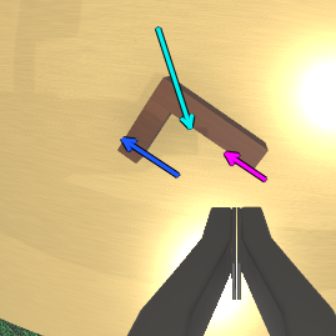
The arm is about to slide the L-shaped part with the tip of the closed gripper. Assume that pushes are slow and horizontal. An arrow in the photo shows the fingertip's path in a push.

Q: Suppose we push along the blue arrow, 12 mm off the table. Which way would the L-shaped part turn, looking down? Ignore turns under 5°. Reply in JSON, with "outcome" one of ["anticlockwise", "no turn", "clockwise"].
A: {"outcome": "clockwise"}
